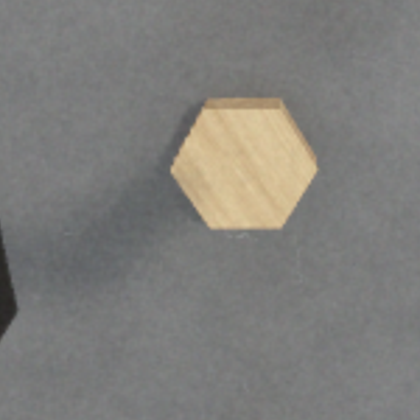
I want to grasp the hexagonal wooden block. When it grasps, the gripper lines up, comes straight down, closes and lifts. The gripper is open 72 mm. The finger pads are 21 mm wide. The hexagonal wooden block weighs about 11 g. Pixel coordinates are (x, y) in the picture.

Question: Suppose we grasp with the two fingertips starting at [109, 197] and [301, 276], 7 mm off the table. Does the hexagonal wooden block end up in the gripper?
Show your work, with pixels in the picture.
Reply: Way in: clear.
The fingers overlap it by 5 mm from their tips.
They meet a corner or a slope.
That's too steep for friction to hold.
Answer: No
